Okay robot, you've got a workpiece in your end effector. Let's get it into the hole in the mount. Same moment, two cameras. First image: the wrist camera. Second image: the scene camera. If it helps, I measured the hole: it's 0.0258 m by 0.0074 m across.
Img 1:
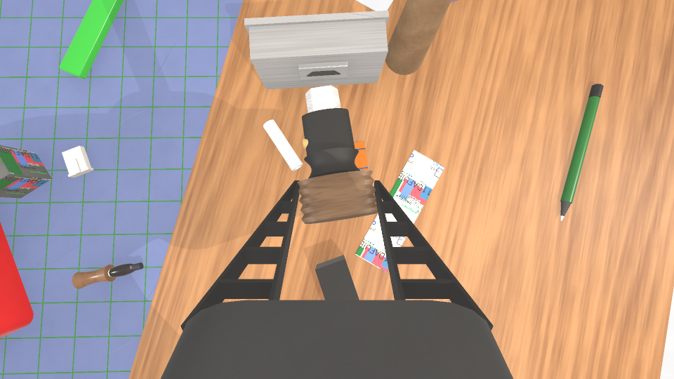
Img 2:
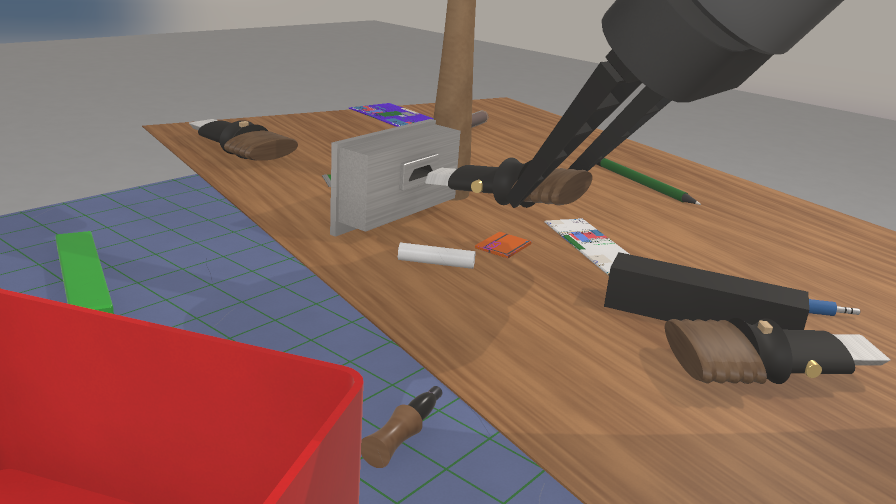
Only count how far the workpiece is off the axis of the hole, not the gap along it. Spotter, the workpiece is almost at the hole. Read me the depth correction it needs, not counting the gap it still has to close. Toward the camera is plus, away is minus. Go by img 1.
-2.1 mm
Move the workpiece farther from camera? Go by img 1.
Yes
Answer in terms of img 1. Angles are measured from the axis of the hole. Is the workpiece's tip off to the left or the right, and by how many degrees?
The left, 4°
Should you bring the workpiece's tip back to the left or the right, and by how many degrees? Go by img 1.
The right, 4°
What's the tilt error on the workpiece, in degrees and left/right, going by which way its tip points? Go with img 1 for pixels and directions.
4° left
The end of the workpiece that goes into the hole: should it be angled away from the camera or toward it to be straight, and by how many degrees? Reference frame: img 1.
Toward the camera, 9°
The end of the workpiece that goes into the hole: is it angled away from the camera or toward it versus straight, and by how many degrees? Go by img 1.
Away from the camera, 9°
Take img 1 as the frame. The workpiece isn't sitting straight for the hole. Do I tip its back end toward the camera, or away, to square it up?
Away
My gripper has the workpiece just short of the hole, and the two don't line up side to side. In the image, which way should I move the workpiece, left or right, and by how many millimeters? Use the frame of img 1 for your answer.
Right, 2.6 mm
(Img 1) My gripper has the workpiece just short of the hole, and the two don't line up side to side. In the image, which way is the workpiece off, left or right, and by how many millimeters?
Left, 2.6 mm
